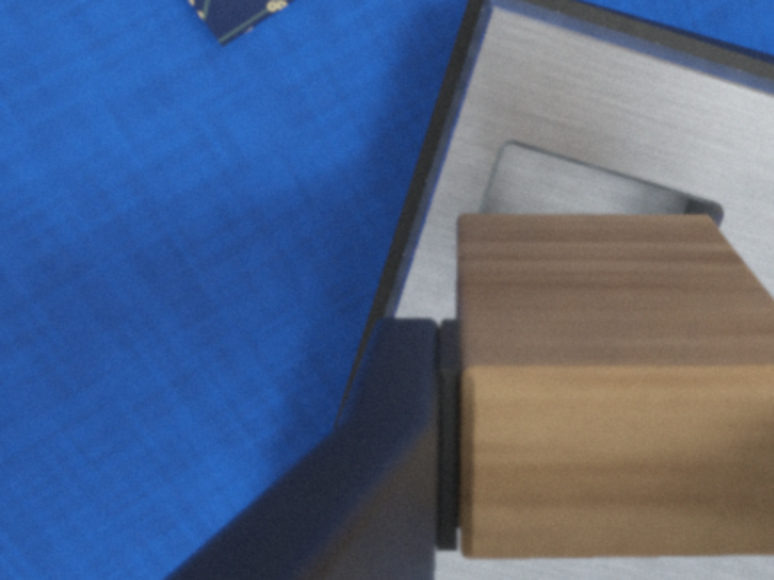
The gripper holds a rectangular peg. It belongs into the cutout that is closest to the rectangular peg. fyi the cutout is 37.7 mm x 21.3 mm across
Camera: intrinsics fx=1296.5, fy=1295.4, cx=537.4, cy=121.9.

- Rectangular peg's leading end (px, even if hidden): (582, 279)
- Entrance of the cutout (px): (594, 235)
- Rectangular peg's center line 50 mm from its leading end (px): (630, 418)
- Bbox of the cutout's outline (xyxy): [467, 144, 720, 324]
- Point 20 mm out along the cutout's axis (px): (608, 273)
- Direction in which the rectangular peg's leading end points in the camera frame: [-0.07, -0.18, 0.98]
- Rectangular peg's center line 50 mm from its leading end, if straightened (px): (626, 426)
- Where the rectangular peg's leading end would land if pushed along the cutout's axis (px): (566, 229)
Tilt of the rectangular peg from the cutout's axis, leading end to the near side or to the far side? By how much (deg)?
Far side, 1°
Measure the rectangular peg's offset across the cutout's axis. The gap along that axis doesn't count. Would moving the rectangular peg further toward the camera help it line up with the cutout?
No
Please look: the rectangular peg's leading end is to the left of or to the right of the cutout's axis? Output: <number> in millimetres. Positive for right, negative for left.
-4.0
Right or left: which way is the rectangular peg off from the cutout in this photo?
It's off to the left.
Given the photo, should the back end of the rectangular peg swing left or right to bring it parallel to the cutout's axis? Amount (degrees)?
Left, 1°
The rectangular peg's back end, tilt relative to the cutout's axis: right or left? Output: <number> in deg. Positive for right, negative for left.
1
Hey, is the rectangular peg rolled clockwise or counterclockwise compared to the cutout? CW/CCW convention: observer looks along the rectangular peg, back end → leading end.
Counterclockwise
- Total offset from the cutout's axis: 4.8 mm
